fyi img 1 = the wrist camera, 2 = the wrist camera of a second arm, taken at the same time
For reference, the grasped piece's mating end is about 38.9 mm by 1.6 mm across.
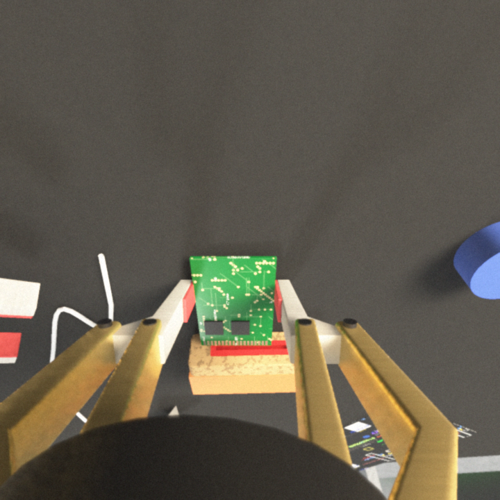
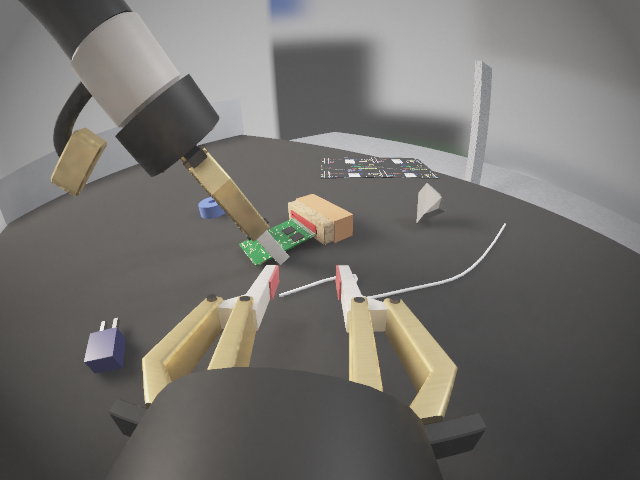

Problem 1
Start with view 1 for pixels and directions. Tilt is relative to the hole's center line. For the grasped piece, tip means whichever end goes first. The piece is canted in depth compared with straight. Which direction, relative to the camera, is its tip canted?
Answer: Toward the camera
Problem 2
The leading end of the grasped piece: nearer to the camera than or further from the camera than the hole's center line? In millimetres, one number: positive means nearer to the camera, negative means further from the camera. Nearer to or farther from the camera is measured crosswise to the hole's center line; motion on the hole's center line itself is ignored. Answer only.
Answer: -0.3
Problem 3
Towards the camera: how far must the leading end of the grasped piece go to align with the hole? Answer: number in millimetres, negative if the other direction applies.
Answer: 0.3
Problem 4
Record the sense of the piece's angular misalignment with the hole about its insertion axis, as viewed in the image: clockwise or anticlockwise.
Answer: clockwise
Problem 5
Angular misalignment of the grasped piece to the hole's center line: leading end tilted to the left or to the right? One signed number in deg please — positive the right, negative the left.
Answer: 0.0
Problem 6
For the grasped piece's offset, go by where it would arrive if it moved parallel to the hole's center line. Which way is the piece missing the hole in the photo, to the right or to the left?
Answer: It's missing it to the left.
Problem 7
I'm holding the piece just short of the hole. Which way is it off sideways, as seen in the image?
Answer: Left.
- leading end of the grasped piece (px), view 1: (236, 344)
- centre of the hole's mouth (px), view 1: (251, 347)
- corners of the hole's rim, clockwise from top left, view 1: (216, 346), (286, 344), (287, 348), (216, 350)
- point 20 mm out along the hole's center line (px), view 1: (251, 326)
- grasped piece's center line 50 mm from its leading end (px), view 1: (233, 274)
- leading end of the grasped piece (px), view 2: (304, 225)
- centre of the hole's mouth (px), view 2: (302, 221)
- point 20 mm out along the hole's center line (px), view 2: (284, 228)
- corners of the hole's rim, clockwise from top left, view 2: (292, 213), (313, 228), (313, 230), (292, 215)
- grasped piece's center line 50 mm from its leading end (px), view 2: (257, 249)
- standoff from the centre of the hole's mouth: 2.9 mm
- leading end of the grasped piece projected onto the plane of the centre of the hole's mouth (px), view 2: (307, 225)
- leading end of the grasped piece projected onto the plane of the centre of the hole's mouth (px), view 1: (236, 347)
